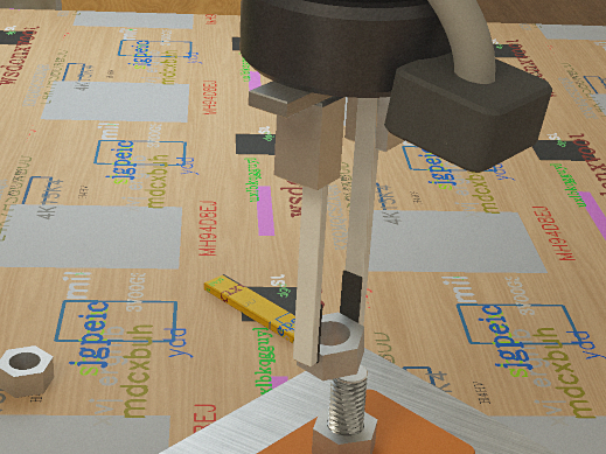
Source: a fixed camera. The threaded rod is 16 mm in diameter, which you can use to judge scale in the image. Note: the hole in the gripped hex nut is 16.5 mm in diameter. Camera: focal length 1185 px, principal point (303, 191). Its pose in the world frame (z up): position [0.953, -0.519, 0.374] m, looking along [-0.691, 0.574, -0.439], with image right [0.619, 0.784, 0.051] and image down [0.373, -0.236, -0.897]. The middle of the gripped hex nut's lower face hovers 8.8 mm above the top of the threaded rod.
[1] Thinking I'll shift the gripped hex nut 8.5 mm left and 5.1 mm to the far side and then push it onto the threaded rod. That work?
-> Not yet. That move goes the wrong way. Swing the gripped hex nut's upper end 3° right and 5° to the far side, pivoting on its lower end. Move the gripped hex nut 8.5 mm right and 5.1 mm to the far side. Then push it straight on.
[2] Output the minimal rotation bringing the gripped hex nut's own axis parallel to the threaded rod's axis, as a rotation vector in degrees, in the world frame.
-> [-6, -2, 0]
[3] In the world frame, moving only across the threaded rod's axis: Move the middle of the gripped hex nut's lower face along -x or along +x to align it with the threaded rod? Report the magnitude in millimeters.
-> 1.9 mm +x
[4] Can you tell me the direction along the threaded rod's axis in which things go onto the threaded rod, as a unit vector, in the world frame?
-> [0.00, 0.00, -1.00]
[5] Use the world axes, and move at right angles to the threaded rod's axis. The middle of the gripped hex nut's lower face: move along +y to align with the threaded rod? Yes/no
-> yes
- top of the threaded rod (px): (349, 371)
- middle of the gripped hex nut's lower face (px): (330, 359)
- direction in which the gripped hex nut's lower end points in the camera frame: [0.01, 0.86, 0.52]
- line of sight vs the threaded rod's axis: 56°
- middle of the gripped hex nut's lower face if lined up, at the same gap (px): (351, 353)
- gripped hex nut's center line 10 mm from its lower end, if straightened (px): (332, 339)
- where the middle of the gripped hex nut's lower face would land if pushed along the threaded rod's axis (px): (329, 376)
